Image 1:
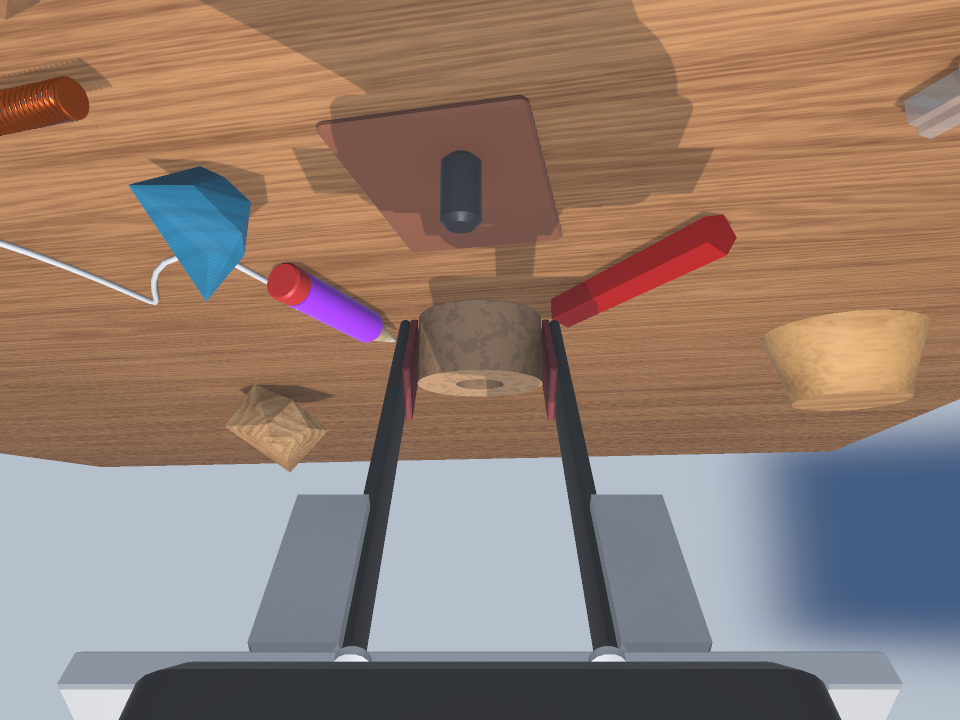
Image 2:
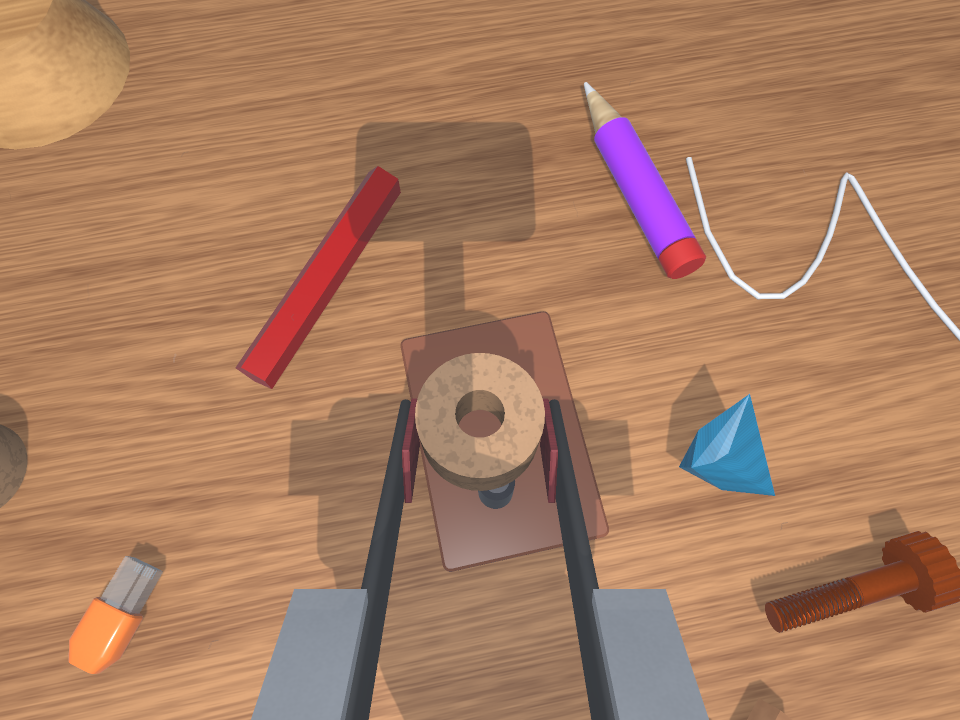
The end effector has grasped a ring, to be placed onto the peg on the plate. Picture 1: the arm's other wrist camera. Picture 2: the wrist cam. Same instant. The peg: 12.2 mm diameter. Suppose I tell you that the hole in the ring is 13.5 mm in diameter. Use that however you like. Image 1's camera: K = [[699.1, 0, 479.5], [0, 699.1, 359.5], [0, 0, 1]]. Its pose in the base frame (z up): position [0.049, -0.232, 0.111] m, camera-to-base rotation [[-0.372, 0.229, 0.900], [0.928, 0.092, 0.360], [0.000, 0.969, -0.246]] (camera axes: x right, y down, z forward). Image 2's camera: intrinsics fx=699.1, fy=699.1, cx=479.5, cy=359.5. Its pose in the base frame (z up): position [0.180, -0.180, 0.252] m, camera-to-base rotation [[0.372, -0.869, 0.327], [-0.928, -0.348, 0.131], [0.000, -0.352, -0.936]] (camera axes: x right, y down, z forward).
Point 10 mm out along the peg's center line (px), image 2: x=497, y=474
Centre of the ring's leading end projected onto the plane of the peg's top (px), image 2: x=480, y=450
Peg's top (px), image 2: x=496, y=480
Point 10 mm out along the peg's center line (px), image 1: x=460, y=260
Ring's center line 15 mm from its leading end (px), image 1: x=479, y=369
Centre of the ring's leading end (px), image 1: x=479, y=319
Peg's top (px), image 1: x=460, y=227
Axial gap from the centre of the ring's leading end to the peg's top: 24.2 mm

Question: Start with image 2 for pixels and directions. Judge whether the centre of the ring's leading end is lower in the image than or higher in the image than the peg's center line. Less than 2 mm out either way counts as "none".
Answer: Higher

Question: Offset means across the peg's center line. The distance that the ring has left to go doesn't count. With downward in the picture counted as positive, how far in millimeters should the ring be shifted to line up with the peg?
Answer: +10.0 mm
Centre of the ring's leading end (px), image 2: x=480, y=431
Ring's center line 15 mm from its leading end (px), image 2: x=480, y=417
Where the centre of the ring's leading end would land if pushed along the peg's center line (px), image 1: x=479, y=241
